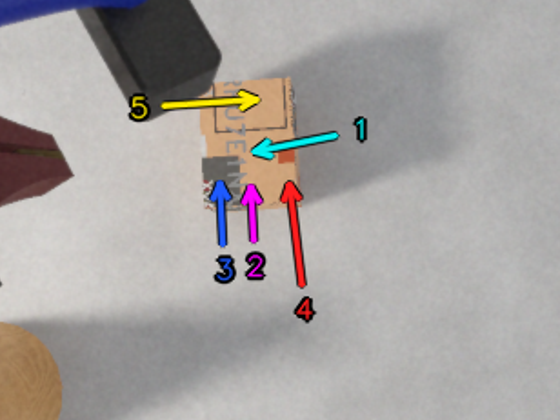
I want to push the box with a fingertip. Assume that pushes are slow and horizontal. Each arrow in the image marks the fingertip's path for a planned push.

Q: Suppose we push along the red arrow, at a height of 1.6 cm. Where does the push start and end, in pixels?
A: From (301, 284) to (289, 184)

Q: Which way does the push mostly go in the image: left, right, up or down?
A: up

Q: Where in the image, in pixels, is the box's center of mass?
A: (251, 147)

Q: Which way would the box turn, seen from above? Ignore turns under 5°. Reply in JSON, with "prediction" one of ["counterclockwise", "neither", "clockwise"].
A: {"prediction": "counterclockwise"}
